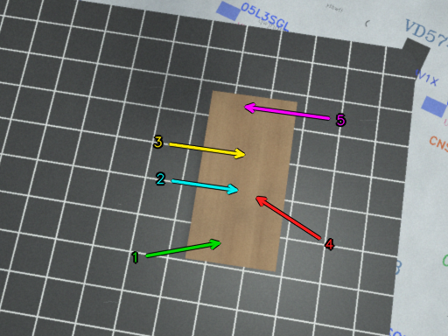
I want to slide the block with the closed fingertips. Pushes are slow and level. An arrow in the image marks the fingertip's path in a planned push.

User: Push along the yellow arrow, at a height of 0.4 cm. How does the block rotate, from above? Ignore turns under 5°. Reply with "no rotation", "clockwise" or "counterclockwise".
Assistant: clockwise
